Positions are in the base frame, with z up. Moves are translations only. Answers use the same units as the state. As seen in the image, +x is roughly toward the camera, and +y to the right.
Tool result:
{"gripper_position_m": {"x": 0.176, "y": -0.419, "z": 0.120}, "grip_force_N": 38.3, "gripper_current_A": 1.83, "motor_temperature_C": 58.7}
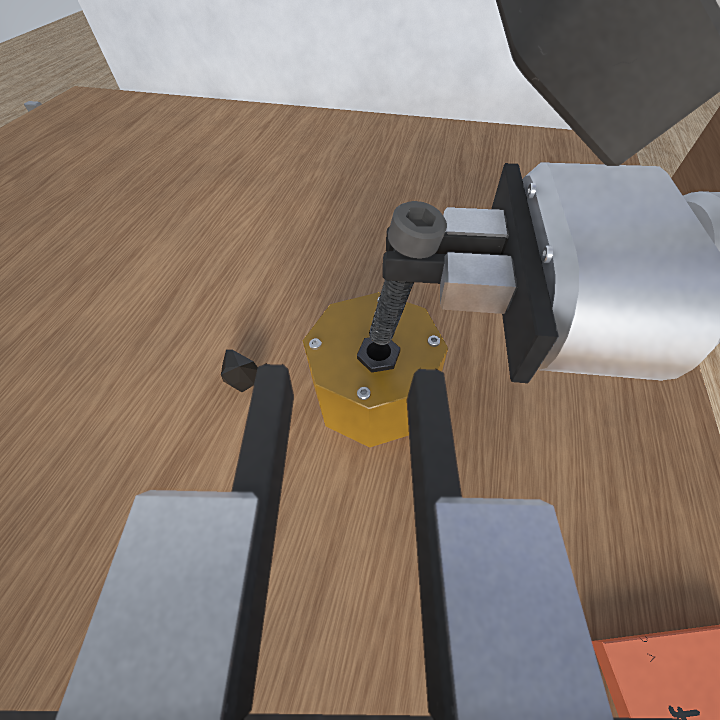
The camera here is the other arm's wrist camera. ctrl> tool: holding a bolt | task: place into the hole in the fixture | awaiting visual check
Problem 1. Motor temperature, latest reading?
58.7 C
